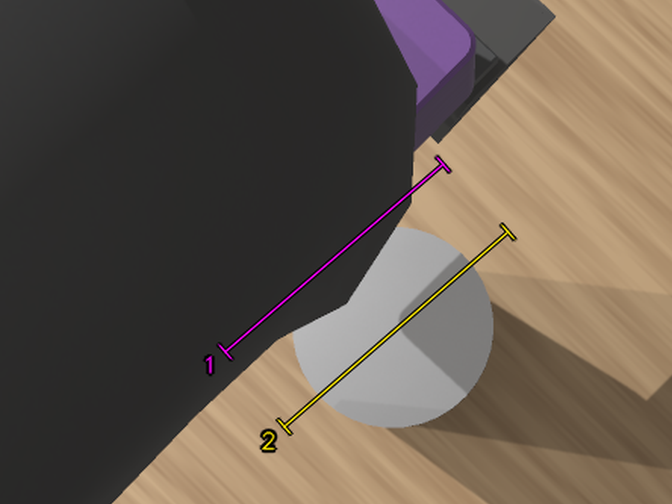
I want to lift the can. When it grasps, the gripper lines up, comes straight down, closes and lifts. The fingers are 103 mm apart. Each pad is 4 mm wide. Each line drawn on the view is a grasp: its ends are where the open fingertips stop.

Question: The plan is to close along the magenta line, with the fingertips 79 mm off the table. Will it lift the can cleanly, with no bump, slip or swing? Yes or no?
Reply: No
